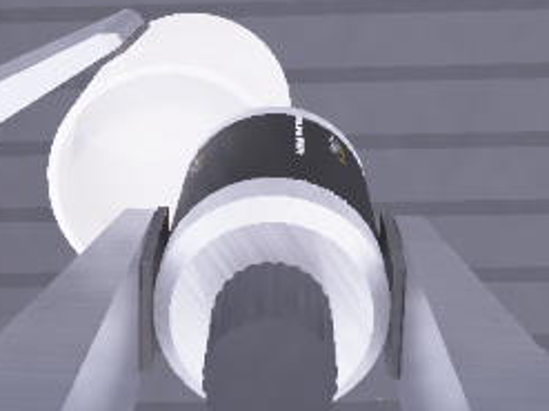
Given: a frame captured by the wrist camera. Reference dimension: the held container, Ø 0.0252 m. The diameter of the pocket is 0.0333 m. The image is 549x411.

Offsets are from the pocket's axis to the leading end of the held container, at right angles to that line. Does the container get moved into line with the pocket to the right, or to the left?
left
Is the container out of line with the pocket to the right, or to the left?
right
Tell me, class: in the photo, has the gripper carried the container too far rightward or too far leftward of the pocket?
It has carried it too far rightward.
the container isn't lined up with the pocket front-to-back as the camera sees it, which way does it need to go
back, away from the camera
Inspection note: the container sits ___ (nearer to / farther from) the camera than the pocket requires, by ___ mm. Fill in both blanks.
Nearer to, 4 mm
